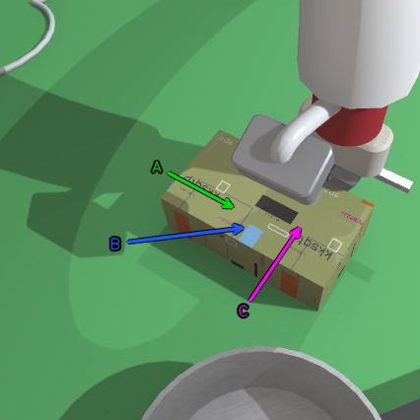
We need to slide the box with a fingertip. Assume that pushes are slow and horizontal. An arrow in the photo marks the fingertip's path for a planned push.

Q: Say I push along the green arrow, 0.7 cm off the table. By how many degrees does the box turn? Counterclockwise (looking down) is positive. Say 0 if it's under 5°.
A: 0
